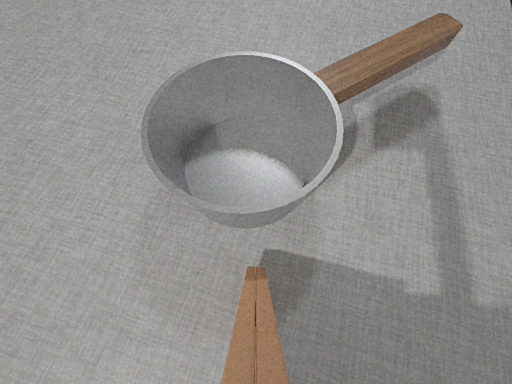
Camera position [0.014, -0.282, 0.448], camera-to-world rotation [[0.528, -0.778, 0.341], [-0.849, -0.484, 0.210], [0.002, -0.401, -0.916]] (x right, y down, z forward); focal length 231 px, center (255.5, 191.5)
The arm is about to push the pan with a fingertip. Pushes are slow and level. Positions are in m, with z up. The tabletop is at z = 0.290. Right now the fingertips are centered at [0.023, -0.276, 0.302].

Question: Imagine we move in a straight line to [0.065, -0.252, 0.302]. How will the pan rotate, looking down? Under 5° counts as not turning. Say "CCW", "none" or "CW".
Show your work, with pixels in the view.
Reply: The push goes from [255, 274] to [257, 199].
In the view, it goes mostly up.
The center of mass is at [258, 143]. Projected to the push's height, it's at [258, 151].
The push's line passes through the center of mass.
Pushing up, through the center of mass, slides it with almost no turn.
Answer: none
